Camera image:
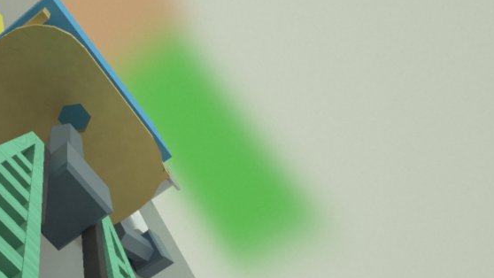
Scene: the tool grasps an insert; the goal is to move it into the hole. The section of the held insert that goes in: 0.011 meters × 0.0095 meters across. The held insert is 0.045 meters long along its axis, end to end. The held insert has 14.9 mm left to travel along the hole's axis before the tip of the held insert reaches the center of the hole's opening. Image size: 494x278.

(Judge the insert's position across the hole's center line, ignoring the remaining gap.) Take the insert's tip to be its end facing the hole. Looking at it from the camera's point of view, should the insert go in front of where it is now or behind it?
front

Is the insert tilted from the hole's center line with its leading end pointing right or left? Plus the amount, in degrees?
0°

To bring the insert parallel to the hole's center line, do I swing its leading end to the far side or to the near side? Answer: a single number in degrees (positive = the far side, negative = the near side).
0

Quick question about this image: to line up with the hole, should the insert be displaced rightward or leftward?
It should be displaced rightward.

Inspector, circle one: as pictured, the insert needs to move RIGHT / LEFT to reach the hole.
Right

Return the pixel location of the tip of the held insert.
(63, 139)

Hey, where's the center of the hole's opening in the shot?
(73, 119)

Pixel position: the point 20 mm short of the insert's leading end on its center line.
(63, 165)

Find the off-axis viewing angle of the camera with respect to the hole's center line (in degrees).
17

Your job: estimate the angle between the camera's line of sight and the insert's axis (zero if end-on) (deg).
19

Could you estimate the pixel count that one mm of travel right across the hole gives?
3.1

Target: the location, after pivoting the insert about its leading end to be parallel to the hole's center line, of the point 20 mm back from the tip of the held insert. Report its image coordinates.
(63, 165)

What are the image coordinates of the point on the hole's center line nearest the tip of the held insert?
(74, 133)

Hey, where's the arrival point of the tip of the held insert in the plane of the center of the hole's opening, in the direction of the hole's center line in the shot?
(63, 124)

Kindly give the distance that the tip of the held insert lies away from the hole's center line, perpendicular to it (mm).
3.8
